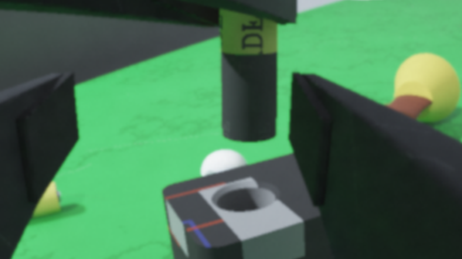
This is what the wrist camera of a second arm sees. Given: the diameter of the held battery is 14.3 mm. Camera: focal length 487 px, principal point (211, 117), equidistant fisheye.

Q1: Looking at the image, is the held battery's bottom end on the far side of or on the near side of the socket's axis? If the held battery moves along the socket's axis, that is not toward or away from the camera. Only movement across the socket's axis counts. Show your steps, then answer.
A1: Tip at (249, 135), socket at (245, 195)
Gap along the axis ≈ 21.0 mm
Pushed straight in, it lands at (256, 207)
Its miss has a component of 12.8 px to the near side
Scale that way ≈ 1.61 px/mm
Offset = 12.8 / 1.61 = 8.0 mm
Answer: Near side

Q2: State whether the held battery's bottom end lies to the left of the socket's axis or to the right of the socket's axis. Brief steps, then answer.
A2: Tip at (249, 135), socket at (245, 195)
Gap along the axis ≈ 21.0 mm
Pushed straight in, it lands at (256, 207)
Its miss has a component of 9.3 px right
Scale that way ≈ 3.57 px/mm
Offset = 9.3 / 3.57 = 2.6 mm
Answer: Right

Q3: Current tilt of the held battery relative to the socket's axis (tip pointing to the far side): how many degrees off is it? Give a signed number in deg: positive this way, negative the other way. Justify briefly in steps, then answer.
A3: Tip at (249, 135)
20 mm back along its center line: (249, 58)
If it were straight, that would be at (241, 59)
The difference has a component of 0.6 px to the far side
At about 0.71 px/mm, that's 0.6 / 0.71 = 0.8 mm
Its top leans asin(0.8 / 20) = 2° that way, so its tip points to the near side
Answer: -2

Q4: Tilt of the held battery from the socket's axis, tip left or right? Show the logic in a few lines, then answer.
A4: Tip at (249, 135)
20 mm back along its center line: (249, 58)
If it were straight, that would be at (241, 59)
The difference has a component of 7.7 px right
At about 4.05 px/mm, that's 7.7 / 4.05 = 1.9 mm
Its top leans asin(1.9 / 20) = 5° that way, so its tip points left
Answer: Left

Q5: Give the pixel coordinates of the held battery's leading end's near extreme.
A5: (250, 143)

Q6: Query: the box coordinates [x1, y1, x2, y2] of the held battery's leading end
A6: [221, 127, 277, 143]

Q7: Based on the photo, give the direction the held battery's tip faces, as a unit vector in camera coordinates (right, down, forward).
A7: [0.02, 0.97, 0.25]

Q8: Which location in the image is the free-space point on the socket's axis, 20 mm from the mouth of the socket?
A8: (238, 130)

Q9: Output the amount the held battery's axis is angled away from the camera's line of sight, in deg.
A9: 73

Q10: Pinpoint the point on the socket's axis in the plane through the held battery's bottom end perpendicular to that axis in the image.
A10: (238, 126)

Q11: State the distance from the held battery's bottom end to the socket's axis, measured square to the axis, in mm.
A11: 8.4
